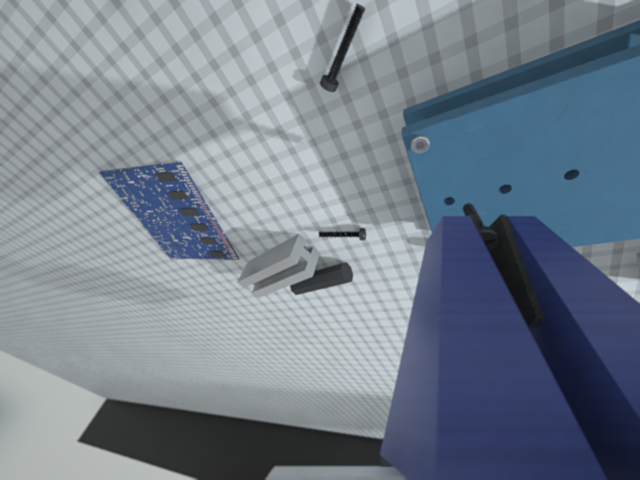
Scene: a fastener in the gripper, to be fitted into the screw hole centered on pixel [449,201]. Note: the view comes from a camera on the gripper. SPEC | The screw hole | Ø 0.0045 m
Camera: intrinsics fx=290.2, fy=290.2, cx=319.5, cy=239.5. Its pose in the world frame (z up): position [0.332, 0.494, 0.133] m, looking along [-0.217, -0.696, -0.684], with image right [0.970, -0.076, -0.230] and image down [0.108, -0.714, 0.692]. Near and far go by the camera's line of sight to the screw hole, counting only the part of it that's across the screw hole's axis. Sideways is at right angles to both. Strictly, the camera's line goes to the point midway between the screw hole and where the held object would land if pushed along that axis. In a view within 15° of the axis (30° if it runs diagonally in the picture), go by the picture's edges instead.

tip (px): (468, 207)
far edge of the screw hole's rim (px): (449, 205)
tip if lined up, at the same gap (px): (451, 218)

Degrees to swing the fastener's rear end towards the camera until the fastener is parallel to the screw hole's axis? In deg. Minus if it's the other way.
-17
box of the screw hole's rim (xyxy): [443, 196, 454, 205]

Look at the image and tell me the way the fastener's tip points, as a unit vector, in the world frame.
[0.03, -0.31, -0.95]

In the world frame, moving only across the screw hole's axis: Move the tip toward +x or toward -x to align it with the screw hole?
-x
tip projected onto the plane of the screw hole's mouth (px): (464, 190)
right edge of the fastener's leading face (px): (473, 206)
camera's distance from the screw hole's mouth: 13.5 cm

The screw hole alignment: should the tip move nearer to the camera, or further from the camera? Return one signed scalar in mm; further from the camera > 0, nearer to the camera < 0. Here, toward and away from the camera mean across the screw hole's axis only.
4.0
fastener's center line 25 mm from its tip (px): (482, 235)

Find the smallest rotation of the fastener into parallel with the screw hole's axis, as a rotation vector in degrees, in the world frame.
[18, 2, 0]
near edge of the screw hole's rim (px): (448, 197)

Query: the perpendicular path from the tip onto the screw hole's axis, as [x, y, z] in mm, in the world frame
[-4.6, -5.9, 0.0]
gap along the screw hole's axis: 11.4 mm
